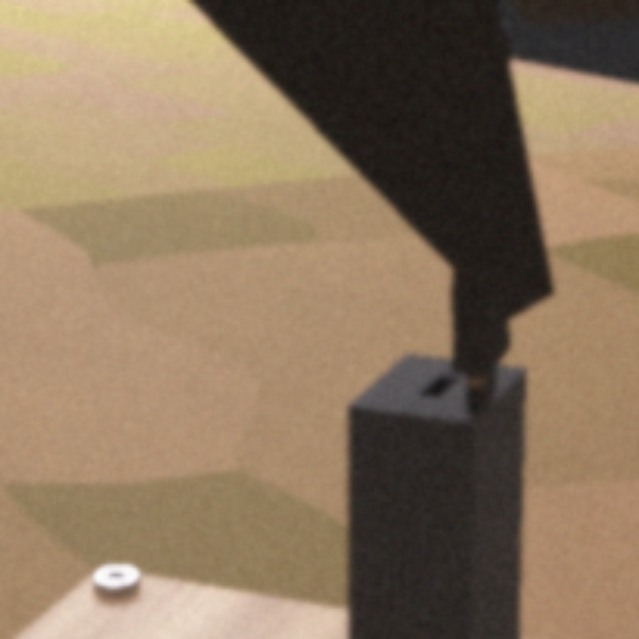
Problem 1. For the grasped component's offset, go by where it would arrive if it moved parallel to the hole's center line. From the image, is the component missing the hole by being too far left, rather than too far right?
No
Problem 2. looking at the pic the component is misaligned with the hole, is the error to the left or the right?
to the right
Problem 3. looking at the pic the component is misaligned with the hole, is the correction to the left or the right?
to the left
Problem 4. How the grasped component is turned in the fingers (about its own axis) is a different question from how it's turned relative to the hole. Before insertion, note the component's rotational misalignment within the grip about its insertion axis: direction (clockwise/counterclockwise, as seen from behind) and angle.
Clockwise, 31°
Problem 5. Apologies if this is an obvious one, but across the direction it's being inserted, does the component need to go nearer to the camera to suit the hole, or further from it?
further
